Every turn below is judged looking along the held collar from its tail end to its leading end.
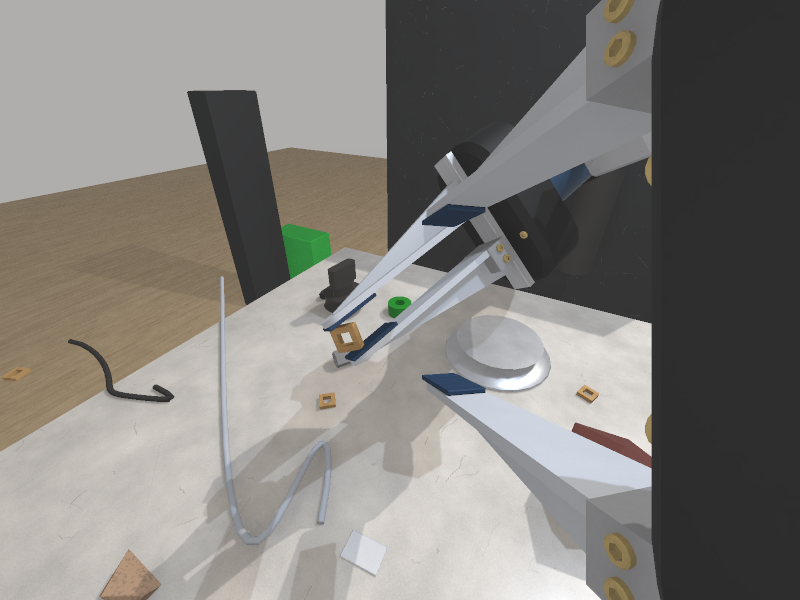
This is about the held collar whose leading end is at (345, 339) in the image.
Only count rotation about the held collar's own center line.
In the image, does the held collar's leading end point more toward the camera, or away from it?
Toward

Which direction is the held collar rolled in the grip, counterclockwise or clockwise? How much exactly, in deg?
18° counterclockwise

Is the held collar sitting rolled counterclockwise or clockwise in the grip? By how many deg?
18° counterclockwise
